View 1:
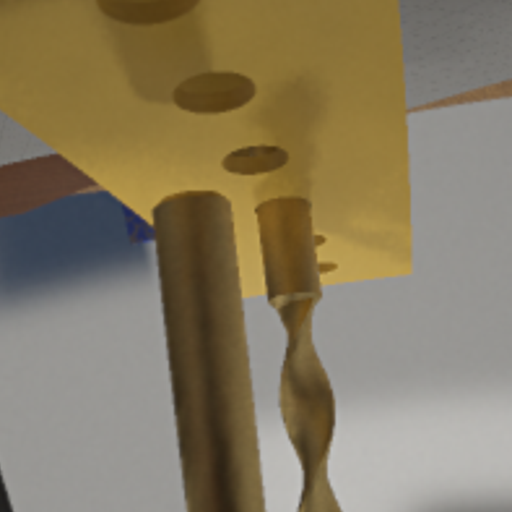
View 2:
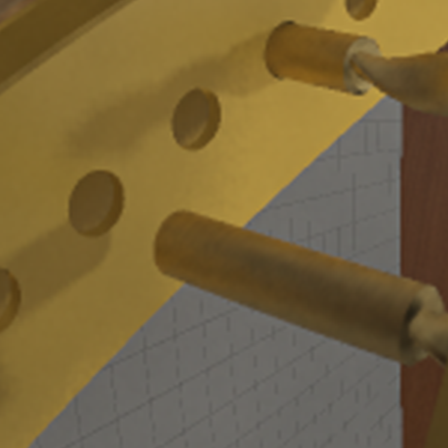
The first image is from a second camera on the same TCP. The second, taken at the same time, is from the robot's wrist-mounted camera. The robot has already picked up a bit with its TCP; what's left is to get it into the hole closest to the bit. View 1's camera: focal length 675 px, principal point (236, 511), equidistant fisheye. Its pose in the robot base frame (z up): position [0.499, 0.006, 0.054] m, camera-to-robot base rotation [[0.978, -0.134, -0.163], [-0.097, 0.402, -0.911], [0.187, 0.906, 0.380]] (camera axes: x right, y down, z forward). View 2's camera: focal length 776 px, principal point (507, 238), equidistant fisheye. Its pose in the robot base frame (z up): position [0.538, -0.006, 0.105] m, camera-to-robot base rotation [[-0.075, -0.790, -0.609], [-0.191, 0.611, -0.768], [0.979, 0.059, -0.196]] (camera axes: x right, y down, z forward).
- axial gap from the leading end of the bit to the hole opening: 0.0106 m
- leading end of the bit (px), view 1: (190, 200)
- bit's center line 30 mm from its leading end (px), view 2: (384, 314)
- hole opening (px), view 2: (96, 203)
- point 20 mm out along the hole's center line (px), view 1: (235, 271)
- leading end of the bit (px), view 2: (173, 241)
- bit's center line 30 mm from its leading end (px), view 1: (223, 488)
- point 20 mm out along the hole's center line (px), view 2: (195, 252)
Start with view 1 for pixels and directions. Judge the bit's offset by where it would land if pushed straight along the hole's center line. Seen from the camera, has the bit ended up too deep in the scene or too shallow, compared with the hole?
Too deep
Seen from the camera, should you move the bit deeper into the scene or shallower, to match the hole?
Shallower
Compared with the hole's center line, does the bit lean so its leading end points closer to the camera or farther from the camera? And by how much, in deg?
closer, 6 degrees
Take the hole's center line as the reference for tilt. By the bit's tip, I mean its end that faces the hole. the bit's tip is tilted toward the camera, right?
yes
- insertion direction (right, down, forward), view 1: [-0.11, -0.99, -0.06]
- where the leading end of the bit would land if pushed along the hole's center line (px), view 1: (181, 113)
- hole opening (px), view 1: (214, 93)
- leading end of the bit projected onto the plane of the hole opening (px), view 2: (124, 217)
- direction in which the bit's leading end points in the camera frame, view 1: [-0.11, -0.98, -0.16]
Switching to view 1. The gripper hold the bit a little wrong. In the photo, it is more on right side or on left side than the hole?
Left side
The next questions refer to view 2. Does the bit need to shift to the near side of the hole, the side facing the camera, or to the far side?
near
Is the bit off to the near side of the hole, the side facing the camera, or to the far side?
far
